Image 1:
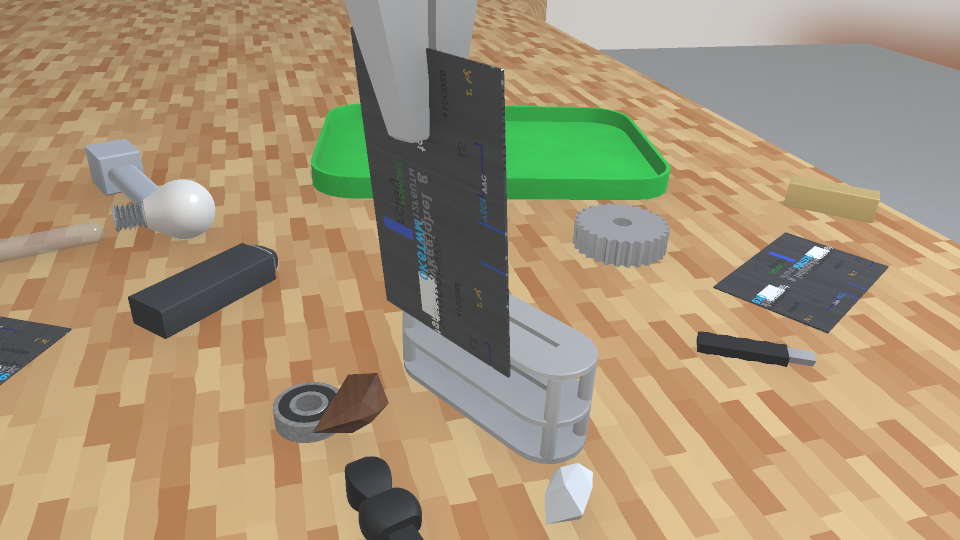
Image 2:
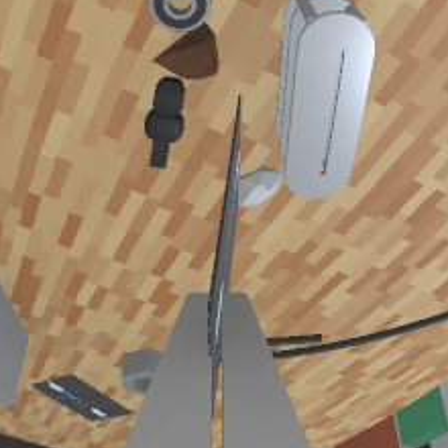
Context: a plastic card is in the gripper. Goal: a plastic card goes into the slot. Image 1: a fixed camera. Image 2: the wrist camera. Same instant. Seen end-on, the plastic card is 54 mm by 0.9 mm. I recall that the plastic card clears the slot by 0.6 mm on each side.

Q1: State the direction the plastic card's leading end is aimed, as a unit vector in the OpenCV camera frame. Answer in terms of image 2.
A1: [0.11, -0.67, 0.73]

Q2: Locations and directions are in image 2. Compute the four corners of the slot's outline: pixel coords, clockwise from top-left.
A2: (338, 50), (344, 50), (325, 174), (320, 174)

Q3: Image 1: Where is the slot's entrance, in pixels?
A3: (497, 311)

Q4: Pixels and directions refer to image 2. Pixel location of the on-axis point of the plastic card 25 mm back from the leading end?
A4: (232, 205)

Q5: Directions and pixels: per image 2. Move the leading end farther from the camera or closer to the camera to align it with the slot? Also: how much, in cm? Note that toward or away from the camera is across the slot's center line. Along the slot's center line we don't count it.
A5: 0.3 cm closer

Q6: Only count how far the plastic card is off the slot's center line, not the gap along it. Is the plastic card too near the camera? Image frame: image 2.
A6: No

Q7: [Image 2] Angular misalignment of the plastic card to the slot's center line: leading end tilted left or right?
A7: right

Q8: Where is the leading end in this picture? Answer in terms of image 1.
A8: (444, 335)

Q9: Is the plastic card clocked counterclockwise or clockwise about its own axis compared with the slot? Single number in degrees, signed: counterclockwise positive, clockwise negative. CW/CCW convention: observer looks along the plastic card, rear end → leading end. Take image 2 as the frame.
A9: 0

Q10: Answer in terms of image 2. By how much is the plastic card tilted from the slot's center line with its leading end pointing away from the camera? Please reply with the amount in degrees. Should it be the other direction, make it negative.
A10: 2

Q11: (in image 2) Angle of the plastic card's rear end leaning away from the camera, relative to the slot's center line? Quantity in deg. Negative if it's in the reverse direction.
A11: -2

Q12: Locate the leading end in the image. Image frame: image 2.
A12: (238, 159)

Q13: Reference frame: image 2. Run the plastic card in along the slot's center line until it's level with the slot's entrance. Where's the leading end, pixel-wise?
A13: (237, 141)

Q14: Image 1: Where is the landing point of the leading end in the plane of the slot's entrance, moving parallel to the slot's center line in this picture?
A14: (443, 366)

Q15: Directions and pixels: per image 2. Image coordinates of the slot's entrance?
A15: (332, 116)

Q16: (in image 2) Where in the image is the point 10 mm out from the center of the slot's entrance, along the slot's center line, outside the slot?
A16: (337, 131)

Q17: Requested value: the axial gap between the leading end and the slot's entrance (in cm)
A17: 1.1

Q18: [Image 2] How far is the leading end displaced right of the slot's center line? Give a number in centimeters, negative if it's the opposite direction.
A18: -3.7

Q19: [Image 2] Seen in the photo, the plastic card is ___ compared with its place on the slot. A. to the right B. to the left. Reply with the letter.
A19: B

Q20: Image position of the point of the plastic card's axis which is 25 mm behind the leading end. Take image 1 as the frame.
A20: (438, 265)

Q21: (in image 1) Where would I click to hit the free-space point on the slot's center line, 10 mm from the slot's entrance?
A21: (498, 286)

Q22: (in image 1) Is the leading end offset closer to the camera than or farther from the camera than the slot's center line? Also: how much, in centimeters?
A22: 3.3 cm closer

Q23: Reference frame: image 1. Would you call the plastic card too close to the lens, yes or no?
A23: Yes
